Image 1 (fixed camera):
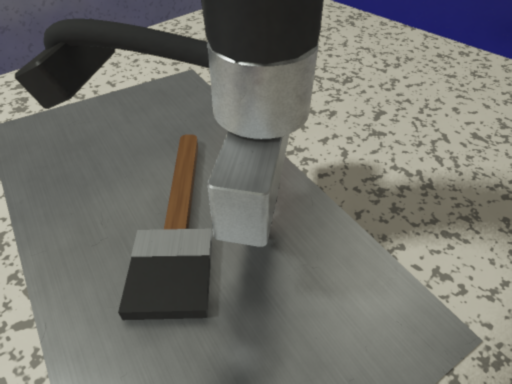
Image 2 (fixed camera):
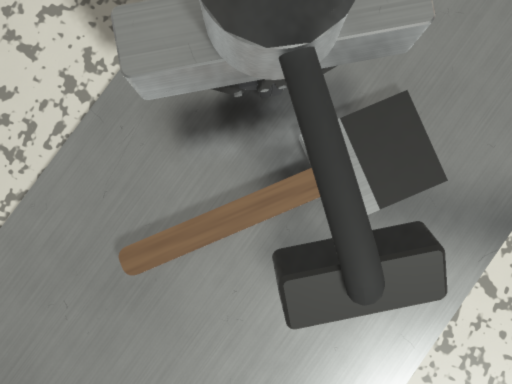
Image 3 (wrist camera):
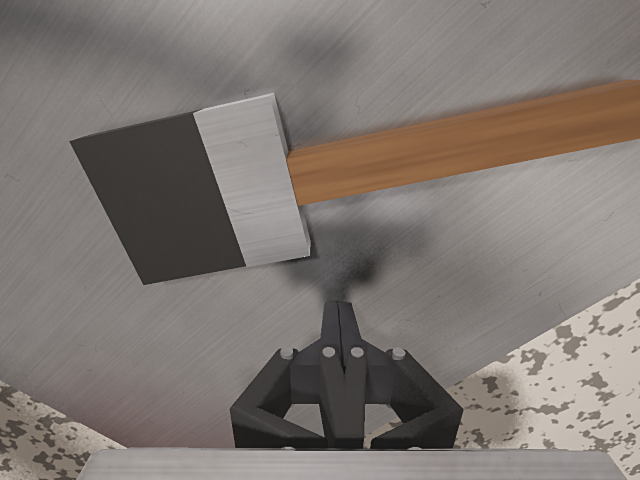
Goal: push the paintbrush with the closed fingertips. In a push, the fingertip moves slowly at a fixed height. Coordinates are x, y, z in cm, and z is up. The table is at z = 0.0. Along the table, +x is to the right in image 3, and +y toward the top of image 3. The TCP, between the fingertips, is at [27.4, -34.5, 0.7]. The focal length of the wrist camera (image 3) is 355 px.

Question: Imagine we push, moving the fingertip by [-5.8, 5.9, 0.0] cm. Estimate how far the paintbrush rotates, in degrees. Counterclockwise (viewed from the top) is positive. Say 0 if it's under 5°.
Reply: -20

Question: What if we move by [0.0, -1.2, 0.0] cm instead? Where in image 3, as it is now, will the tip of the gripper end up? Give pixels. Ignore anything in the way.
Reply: [336, 340]

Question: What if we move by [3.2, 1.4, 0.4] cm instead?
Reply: [411, 299]
